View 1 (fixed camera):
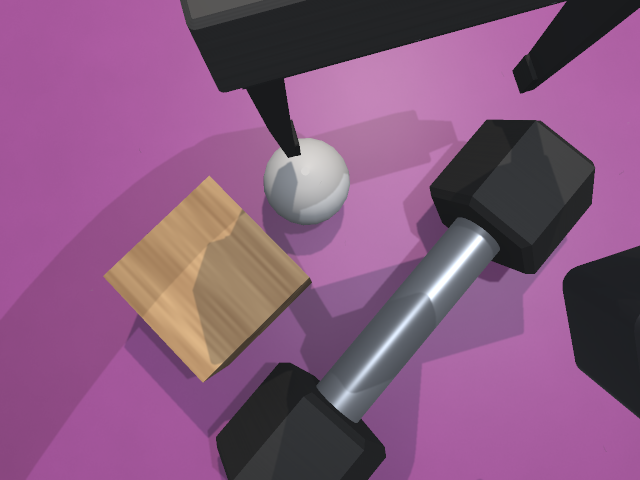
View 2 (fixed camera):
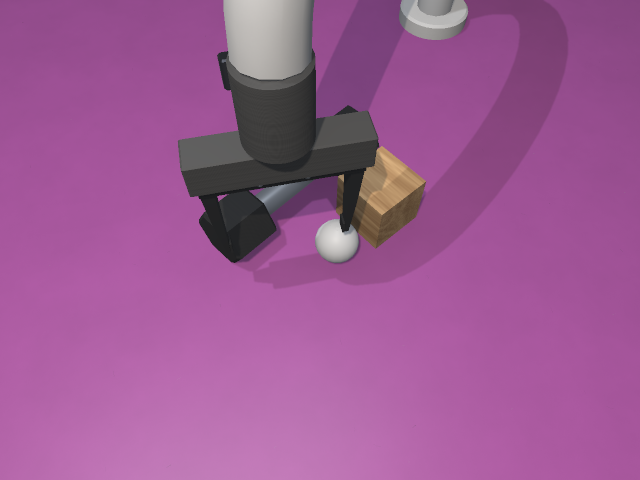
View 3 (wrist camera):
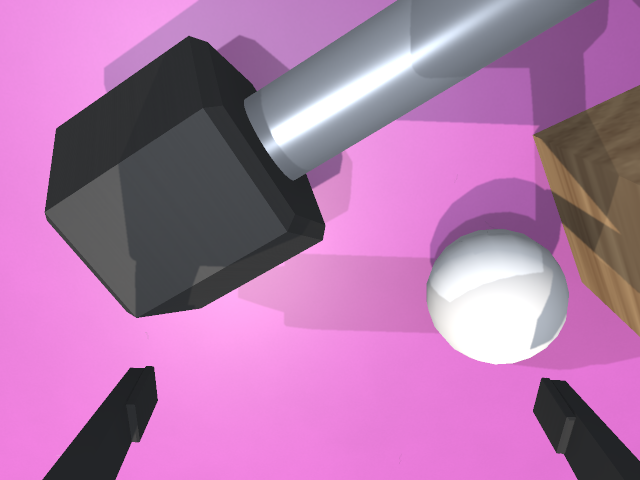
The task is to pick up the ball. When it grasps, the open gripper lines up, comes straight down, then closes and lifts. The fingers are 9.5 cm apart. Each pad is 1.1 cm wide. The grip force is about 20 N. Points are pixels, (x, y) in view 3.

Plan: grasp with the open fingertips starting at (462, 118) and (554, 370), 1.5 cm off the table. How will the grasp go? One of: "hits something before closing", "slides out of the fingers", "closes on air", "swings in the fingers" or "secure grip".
secure grip
